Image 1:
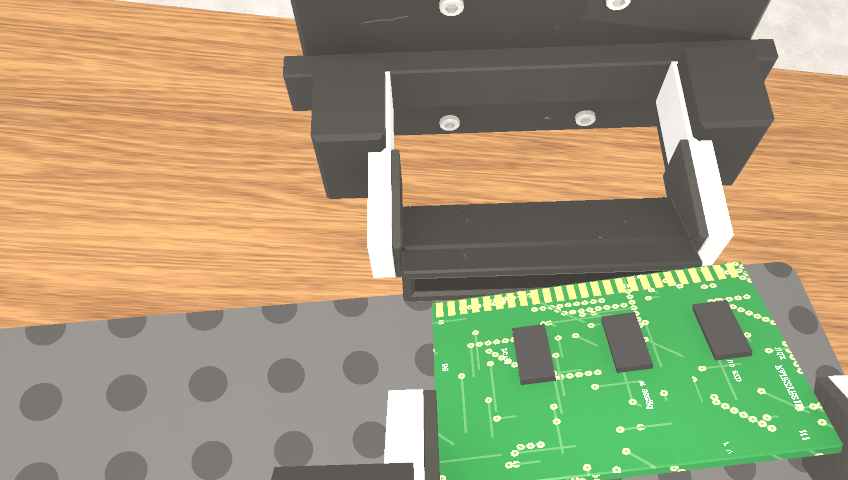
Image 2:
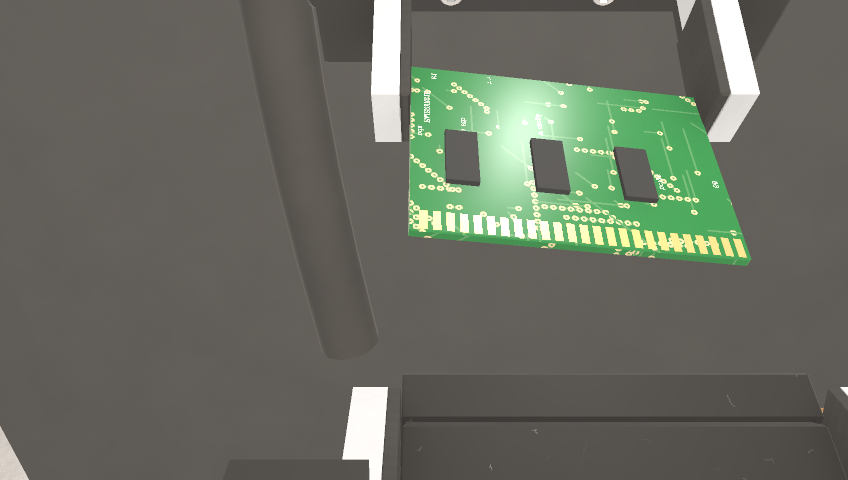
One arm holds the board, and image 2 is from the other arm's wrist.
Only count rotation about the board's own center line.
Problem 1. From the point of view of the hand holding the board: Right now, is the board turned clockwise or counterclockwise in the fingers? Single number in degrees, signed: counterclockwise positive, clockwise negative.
+7.6
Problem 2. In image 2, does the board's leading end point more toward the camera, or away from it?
Toward
